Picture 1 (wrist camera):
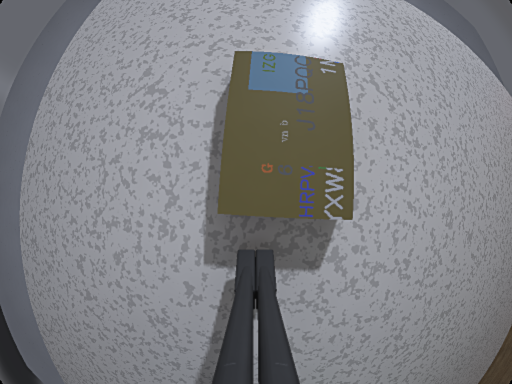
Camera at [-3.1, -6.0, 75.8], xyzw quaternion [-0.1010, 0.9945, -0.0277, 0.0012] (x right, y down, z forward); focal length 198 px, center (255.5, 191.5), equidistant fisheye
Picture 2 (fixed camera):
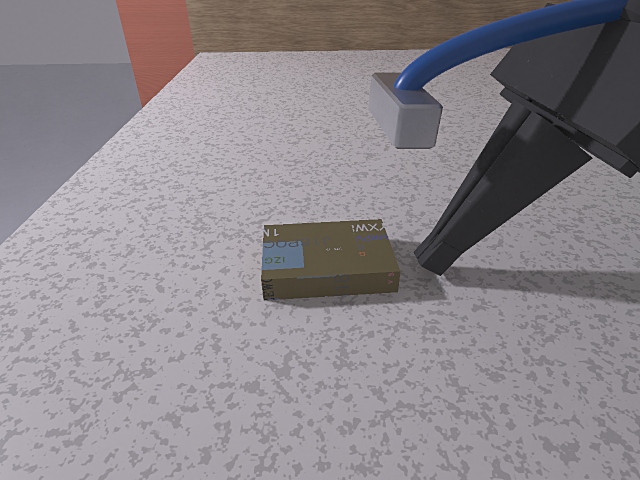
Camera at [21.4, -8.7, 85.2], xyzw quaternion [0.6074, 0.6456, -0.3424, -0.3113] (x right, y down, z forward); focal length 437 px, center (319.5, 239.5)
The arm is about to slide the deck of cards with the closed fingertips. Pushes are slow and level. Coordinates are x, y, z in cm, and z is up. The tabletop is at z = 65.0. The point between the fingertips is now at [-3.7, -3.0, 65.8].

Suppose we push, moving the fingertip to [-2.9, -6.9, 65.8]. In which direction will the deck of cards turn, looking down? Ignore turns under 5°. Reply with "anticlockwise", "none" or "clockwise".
clockwise

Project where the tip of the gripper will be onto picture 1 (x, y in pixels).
[254, 185]

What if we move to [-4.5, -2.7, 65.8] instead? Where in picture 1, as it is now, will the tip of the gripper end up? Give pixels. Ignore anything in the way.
[268, 270]

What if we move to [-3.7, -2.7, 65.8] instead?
[254, 267]
